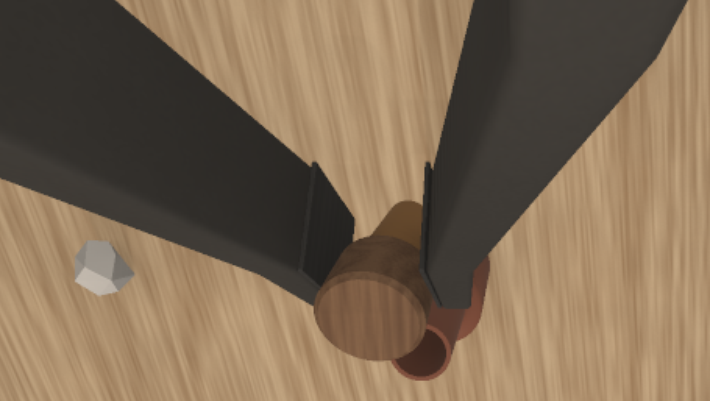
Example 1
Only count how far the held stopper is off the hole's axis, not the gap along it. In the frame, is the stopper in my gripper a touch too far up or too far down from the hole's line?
up

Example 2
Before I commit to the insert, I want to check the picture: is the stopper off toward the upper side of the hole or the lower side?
It's off toward the upper side in the picture.

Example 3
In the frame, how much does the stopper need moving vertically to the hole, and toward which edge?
36 mm, toward the bottom edge

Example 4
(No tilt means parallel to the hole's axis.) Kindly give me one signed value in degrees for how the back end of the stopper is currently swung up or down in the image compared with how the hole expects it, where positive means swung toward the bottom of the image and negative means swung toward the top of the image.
+19°

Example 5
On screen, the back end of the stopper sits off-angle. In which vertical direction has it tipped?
Down
